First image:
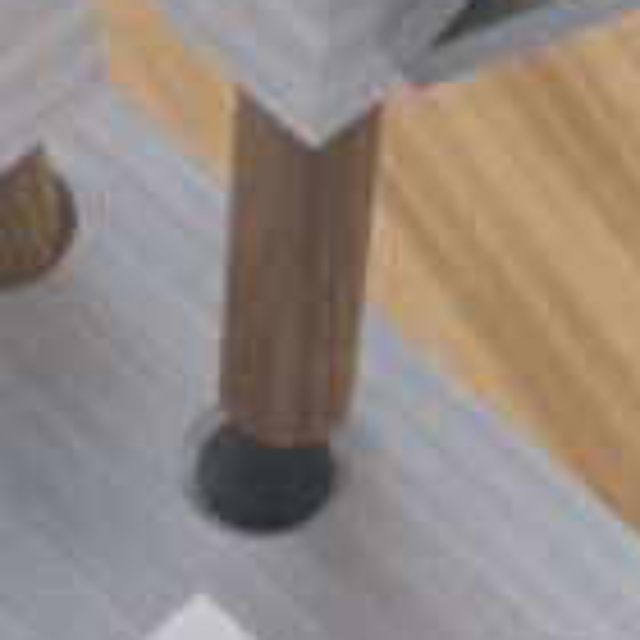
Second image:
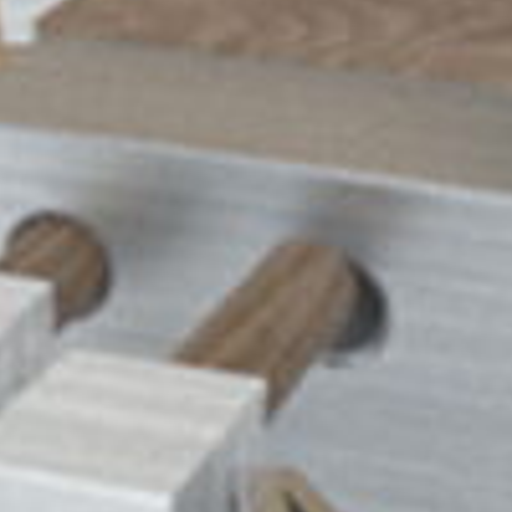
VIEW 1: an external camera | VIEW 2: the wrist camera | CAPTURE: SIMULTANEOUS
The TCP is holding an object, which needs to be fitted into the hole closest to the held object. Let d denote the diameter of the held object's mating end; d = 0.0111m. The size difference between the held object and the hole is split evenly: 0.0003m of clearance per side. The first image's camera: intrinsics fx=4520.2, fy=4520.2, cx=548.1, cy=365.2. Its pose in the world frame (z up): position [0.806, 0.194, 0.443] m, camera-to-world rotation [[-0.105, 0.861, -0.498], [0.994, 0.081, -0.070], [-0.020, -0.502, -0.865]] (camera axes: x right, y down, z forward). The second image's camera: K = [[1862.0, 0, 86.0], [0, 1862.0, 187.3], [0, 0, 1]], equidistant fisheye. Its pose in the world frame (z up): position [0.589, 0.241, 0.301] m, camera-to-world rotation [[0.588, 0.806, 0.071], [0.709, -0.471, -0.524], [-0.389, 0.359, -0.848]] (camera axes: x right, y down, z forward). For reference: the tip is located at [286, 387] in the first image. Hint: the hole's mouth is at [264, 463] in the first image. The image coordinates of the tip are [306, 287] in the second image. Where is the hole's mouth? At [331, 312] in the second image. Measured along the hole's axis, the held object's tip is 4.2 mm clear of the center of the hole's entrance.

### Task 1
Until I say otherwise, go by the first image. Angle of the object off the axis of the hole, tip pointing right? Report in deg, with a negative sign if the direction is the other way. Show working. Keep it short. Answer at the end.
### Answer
Tip at [286, 387]
30 mm back along its center line: [304, 170]
If it were straight, that would be at [258, 190]
The difference has a component of 48.3 px right
At about 13.22 px/mm, that's 48.3 / 13.22 = 3.7 mm
Its back end leans asin(3.7 / 30) = 7° that way, so its tip points left
So: -7
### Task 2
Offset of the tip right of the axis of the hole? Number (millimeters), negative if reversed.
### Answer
+2.7
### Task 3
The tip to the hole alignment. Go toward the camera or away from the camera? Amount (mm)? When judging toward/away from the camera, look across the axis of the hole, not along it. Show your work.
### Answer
The first image: tip at [286, 387], hole at [264, 463]
The second image: tip at [306, 287], hole at [331, 312]
Let g be the gap along the axis, d the offset away from the first image's camera, and s the offset to the right in the first image
s ≈ 2.7 mm
In the first image it looks 5.8 mm out along the axis: 0.49 g + 0.87 d - 0.01 s = 5.8
In the second image it looks -0.7 mm out along the axis: 0.5 g - 0.13 d - 0.86 s = -0.7
Solving: g = 4.3 mm, d = 4.2 mm
So: Toward, 4.2 mm
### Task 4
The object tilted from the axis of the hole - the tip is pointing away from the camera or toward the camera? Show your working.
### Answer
If it were straight, the object would be seen about 30° from end-on
It's seen about 33° from end-on
Its back end leans 33 - 30 = 3° away from the camera, so its tip points toward the camera
So: Toward
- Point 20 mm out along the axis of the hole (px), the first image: [245, 338]
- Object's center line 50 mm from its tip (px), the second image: [159, 461]
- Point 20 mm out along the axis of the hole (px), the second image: [277, 393]
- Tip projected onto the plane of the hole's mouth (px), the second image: [317, 271]
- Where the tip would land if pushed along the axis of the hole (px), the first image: [289, 413]
